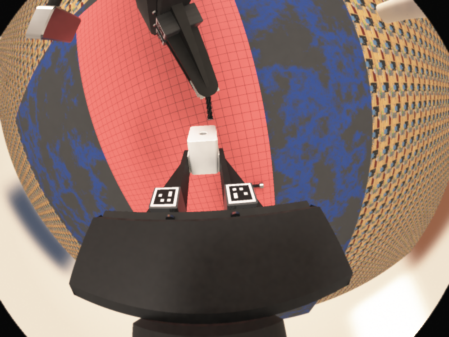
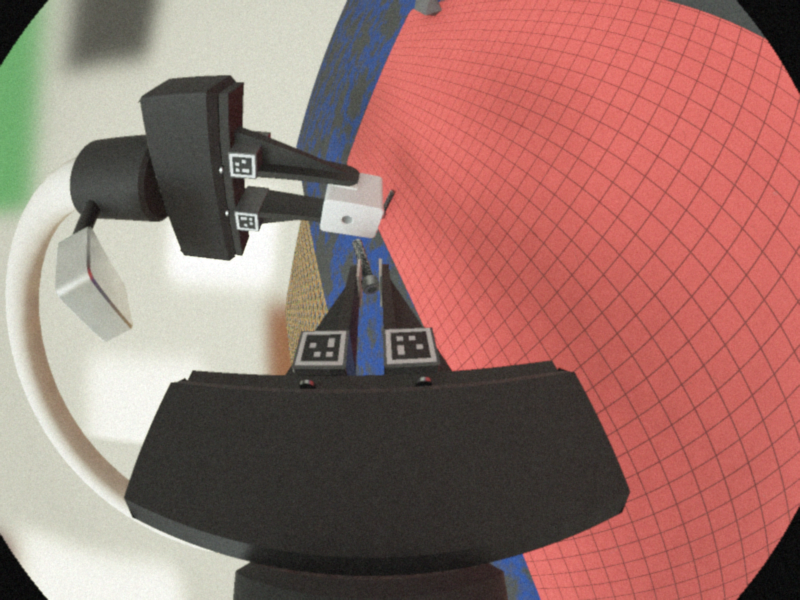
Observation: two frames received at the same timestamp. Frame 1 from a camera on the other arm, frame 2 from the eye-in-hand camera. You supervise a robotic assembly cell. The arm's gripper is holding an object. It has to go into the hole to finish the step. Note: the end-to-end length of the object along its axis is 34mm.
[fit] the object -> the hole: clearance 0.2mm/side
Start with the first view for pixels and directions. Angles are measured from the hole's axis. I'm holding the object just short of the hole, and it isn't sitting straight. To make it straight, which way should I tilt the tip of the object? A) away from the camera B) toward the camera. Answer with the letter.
A
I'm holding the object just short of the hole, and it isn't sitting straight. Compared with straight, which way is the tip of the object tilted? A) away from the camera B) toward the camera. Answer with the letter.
B
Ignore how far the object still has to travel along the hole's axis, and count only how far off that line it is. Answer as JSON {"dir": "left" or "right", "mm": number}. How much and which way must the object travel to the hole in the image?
{"dir": "left", "mm": 6.9}
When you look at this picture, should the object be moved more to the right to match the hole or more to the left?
left
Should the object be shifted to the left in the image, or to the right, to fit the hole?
It should be shifted to the left.
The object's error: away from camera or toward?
Away from the camera.
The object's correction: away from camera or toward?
Toward the camera.
